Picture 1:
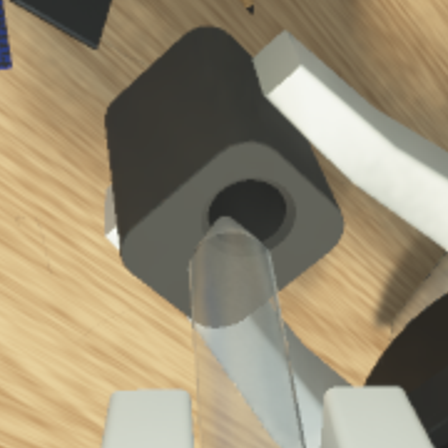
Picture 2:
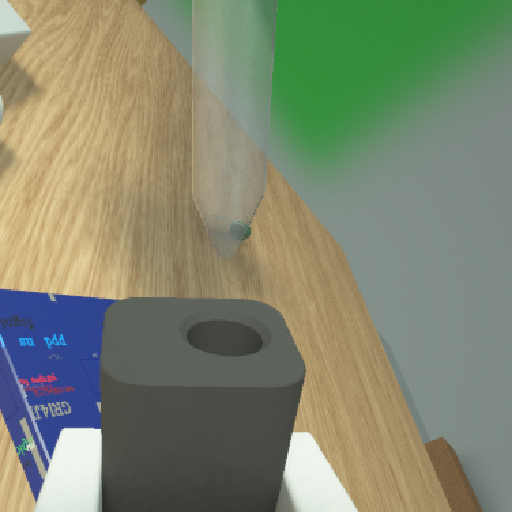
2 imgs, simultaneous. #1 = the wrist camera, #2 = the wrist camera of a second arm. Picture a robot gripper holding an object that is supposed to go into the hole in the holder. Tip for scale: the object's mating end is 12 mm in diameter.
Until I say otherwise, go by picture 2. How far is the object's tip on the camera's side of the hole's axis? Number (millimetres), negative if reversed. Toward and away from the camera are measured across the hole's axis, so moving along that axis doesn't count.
-8
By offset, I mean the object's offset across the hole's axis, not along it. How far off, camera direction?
8 mm too far from the camera.
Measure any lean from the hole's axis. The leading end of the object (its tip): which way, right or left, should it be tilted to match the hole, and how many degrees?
Left, 4°
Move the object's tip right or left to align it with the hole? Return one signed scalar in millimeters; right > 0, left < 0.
+1
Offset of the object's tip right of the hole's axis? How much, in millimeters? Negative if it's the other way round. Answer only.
-1
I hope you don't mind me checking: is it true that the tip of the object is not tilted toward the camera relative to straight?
No
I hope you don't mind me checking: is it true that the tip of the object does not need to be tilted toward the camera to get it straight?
Yes
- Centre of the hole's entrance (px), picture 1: (248, 217)
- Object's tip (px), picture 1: (225, 224)
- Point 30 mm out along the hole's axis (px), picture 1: (286, 336)
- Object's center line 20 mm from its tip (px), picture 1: (235, 307)
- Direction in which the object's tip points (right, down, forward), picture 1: [-0.02, -0.52, 0.85]
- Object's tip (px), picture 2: (225, 254)
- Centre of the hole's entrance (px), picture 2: (225, 331)
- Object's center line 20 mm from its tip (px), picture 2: (229, 135)
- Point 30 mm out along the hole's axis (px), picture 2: (246, 153)
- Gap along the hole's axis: 11 mm
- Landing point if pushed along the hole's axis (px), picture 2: (219, 308)
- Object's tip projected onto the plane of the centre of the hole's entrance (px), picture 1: (214, 187)
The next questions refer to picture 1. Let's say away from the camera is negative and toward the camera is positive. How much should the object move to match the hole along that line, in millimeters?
-8 mm
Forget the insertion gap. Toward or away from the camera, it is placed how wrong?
Too much toward the camera
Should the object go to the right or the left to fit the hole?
It should go to the right.
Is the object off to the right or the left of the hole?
It's off to the left.
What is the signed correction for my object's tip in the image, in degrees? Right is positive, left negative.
-5°
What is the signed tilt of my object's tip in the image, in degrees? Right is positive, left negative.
5°
